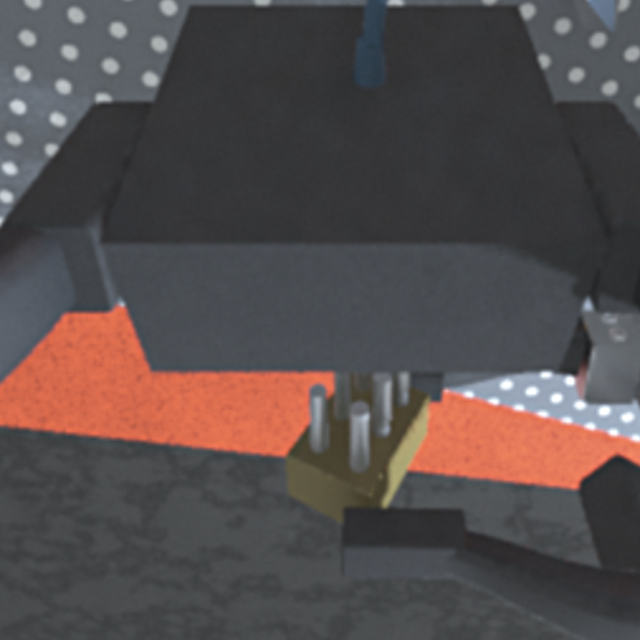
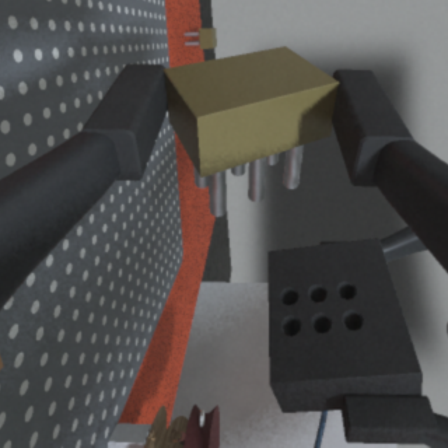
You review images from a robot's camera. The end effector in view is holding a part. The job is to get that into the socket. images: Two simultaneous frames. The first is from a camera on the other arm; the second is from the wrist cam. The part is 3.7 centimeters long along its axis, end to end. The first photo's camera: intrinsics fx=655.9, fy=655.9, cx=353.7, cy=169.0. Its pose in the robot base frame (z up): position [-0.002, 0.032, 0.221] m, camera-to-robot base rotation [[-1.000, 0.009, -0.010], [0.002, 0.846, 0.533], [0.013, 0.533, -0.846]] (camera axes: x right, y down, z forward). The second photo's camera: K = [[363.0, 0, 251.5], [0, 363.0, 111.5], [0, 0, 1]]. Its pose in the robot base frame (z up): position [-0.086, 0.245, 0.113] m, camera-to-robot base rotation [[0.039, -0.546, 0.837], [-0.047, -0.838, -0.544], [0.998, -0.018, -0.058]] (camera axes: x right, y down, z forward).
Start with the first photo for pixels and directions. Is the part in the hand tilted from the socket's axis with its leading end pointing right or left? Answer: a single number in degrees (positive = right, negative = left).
-0.3
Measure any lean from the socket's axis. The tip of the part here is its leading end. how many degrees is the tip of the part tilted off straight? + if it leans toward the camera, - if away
-14.4°
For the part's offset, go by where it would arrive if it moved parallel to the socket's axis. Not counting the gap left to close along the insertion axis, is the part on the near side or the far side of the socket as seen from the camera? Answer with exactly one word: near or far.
far
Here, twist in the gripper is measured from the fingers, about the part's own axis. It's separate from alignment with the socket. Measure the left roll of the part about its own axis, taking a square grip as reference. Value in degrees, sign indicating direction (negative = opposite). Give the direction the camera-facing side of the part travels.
28.0
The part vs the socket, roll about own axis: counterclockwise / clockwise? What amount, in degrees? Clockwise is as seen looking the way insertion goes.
29.0° counterclockwise
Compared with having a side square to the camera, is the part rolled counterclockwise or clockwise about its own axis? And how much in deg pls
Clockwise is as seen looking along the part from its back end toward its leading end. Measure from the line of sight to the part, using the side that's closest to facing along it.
28.1° counterclockwise
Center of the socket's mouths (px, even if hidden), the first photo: x=367, y=208
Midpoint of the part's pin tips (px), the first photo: x=361, y=368
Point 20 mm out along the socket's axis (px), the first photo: x=365, y=281
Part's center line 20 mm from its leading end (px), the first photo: x=361, y=422
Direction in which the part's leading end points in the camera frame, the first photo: [0.00, -0.88, -0.47]
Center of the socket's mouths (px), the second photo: x=319, y=307
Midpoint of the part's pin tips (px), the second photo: x=246, y=183
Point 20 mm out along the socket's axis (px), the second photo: x=312, y=279
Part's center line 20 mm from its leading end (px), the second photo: x=248, y=129
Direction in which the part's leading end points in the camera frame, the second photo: [-0.03, 0.84, 0.54]
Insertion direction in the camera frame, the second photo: [0.22, 0.82, 0.53]
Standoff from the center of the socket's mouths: 72.6 mm
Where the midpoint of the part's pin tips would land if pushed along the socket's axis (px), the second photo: x=287, y=310
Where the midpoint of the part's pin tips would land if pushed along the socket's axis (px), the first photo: x=364, y=158
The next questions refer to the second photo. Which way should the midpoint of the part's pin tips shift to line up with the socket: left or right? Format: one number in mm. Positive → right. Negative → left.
12.8
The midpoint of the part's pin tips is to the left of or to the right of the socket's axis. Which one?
Left
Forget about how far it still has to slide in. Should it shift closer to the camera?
Yes
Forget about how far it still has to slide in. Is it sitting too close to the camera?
No
